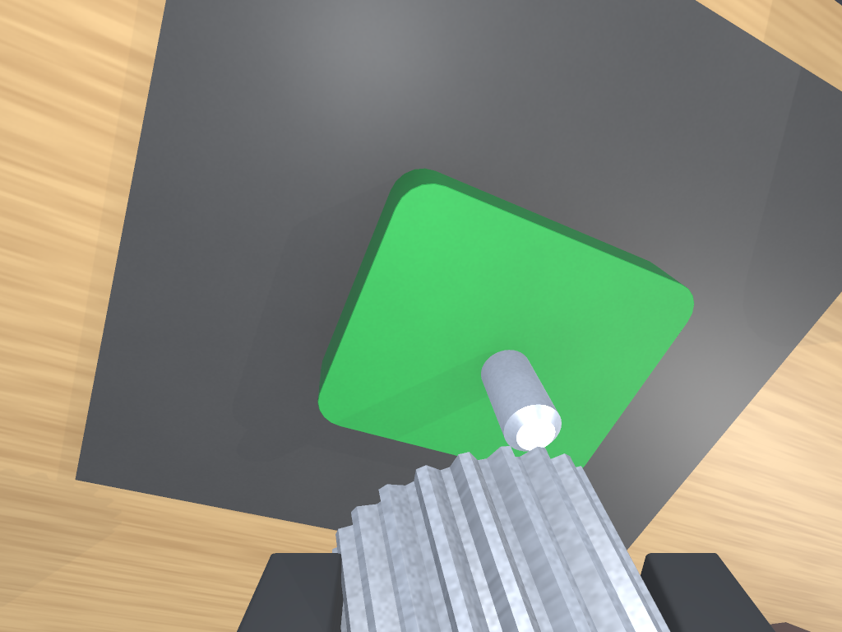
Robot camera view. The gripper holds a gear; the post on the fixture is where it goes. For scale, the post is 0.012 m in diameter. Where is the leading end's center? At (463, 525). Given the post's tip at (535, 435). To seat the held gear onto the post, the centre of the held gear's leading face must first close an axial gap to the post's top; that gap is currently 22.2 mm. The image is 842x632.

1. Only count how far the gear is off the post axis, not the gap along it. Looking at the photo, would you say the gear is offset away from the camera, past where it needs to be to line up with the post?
No
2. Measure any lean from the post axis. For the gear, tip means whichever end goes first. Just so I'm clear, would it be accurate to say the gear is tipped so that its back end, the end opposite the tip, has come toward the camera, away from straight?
No
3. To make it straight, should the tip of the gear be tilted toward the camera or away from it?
The tip should be tilted 16° away from the camera.
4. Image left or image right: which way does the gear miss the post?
Image left
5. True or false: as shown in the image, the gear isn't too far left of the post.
False
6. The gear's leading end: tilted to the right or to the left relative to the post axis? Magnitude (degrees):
2 degrees left
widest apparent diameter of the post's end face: 40 px
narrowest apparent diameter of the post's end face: 29 px
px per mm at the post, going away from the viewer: 3.8
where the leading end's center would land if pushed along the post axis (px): (441, 429)
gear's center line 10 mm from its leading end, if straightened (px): (477, 585)
